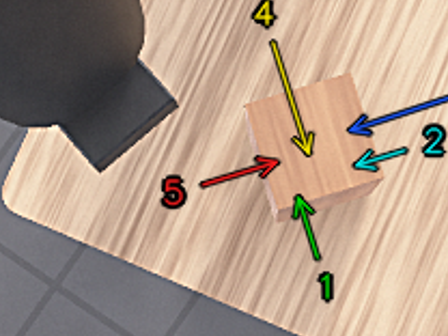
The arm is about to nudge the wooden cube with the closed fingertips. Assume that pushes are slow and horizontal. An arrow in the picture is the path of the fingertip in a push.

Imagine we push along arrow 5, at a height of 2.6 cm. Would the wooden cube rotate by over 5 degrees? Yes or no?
No
